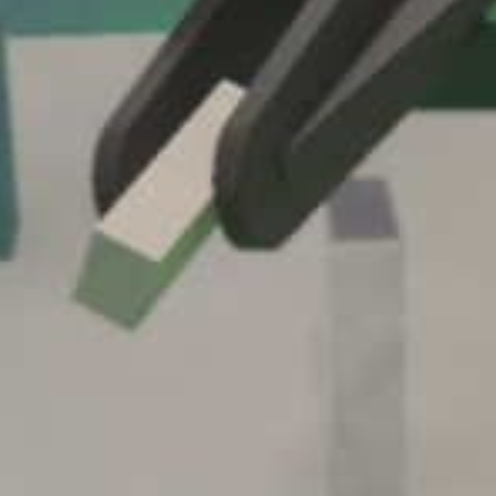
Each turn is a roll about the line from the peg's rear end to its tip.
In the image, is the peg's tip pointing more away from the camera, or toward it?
Toward
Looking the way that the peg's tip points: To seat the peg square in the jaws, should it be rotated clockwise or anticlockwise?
Clockwise
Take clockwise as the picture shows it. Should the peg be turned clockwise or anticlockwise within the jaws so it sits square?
Anticlockwise
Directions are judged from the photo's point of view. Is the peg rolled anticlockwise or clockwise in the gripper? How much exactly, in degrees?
32° clockwise
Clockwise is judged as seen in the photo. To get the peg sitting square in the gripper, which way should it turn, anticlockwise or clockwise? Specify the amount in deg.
32° anticlockwise
